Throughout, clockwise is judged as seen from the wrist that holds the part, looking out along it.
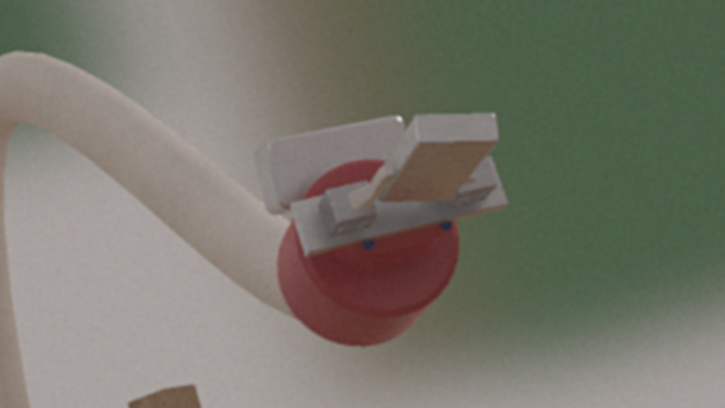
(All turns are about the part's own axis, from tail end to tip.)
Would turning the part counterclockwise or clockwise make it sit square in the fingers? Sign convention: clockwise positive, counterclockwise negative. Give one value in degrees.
12
